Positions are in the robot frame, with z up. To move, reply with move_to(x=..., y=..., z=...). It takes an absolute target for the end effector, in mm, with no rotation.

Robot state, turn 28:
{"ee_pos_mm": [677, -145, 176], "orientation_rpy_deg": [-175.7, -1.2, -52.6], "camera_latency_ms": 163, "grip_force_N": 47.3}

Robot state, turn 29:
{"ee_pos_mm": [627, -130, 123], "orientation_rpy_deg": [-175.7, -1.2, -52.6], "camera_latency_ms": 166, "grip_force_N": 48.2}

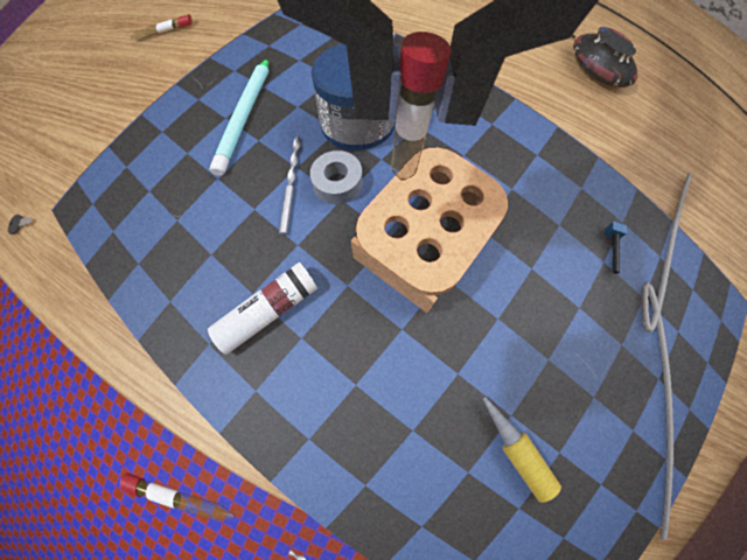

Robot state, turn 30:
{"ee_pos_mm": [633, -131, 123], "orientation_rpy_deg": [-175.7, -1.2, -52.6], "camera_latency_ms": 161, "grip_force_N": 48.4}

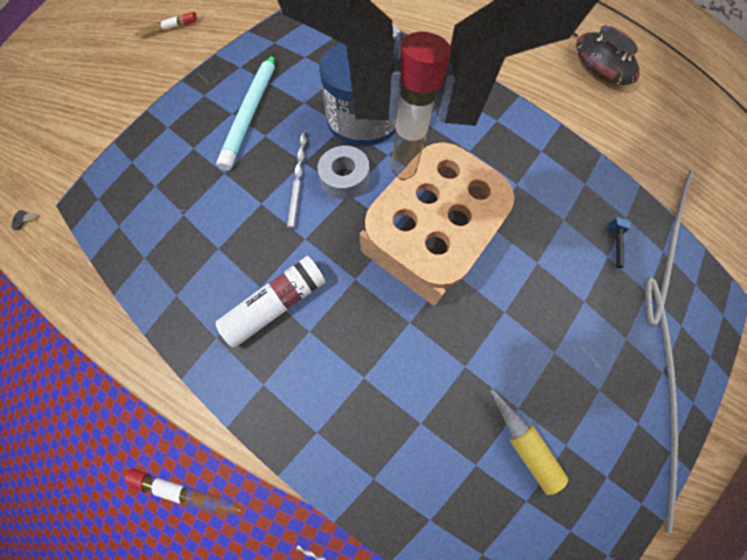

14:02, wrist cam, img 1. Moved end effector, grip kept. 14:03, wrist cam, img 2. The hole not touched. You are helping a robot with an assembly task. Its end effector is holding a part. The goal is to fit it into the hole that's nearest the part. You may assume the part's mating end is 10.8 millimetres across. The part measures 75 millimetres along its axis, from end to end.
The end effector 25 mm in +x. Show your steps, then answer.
Now at [633, -131, 123]
Move by [25, 0, 0]
x: 633 + 25 = 658
y: -131 + 0 = -131
z: 123 + 0 = 123
Answer: move_to(x=658, y=-131, z=123)

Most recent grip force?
48.4 N

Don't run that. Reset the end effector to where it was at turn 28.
move_to(x=677, y=-145, z=176)
